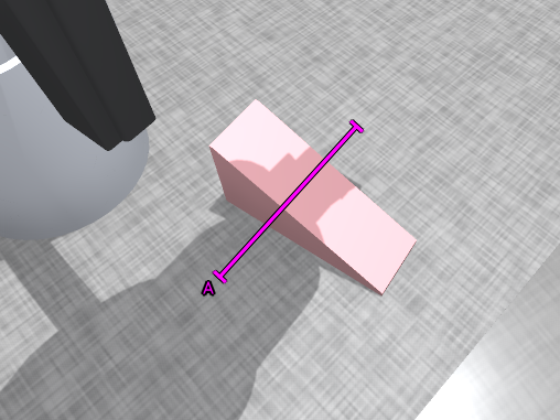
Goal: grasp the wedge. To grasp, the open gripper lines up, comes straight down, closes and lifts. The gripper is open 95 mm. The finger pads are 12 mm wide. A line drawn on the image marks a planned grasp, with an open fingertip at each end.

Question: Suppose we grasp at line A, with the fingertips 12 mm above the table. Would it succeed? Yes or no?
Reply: Yes
